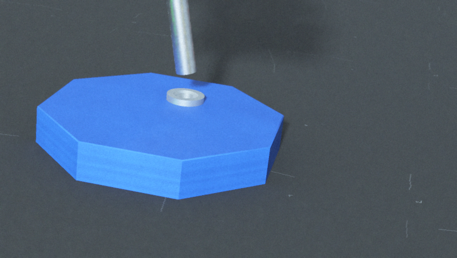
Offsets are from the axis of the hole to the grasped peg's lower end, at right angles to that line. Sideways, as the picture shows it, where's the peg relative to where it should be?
Too far left
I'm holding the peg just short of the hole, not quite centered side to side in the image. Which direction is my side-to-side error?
Leftward.
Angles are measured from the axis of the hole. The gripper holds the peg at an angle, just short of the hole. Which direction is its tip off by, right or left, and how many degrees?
Right, 12.5 degrees
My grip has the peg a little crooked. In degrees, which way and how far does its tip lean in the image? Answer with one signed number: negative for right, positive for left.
-12.5°
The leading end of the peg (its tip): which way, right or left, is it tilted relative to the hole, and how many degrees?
Right, 12.5°
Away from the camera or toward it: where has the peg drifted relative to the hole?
Toward it
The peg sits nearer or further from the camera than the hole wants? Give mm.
Nearer, 11 mm.
